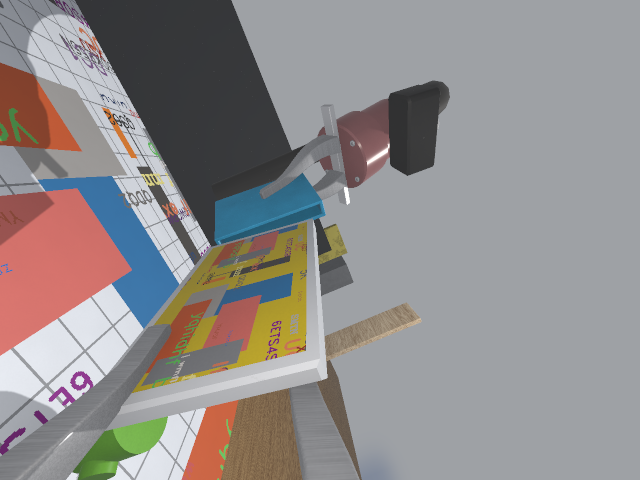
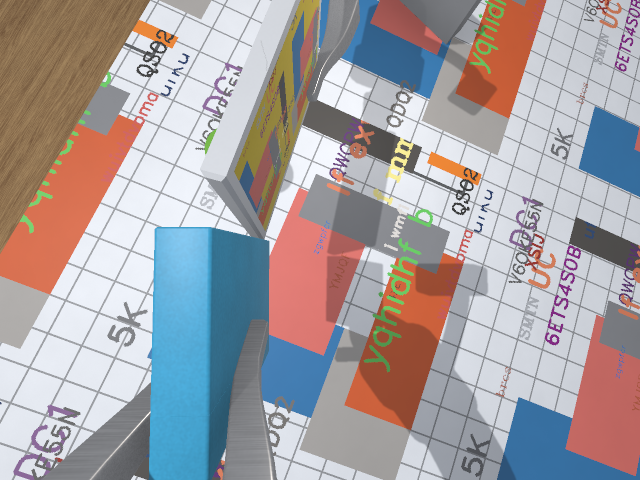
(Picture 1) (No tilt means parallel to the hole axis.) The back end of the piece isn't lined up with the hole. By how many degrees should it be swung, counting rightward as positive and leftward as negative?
+13.4°
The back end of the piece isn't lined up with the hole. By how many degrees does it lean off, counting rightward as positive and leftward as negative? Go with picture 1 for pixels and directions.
-13.4°
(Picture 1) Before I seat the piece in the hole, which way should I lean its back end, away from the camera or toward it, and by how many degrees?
Away from the camera, by 14.1 degrees.
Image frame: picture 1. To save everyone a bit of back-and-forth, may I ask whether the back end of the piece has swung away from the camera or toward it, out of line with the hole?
Toward
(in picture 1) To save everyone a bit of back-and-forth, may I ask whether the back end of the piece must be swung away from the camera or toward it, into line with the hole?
Away
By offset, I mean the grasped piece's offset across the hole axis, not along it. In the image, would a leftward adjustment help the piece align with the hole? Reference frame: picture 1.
No
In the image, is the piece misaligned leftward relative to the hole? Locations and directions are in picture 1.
Yes
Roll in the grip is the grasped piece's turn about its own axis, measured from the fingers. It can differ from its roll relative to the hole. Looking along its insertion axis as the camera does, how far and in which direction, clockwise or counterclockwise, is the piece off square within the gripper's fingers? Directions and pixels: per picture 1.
It's 15.4° counterclockwise off square in the fingers.
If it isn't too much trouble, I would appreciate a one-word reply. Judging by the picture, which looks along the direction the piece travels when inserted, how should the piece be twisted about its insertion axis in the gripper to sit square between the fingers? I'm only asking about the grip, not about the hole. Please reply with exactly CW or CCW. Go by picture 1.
CW
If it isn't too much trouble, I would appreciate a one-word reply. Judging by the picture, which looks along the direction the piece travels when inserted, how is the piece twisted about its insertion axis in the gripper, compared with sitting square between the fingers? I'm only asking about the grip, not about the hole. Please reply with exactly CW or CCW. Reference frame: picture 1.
CCW
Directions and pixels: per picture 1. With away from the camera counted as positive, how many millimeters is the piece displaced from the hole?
0.8 mm
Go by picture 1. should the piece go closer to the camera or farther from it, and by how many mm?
closer to the camera, 0.8 mm
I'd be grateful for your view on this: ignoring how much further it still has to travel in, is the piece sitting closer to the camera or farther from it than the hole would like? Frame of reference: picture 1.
farther
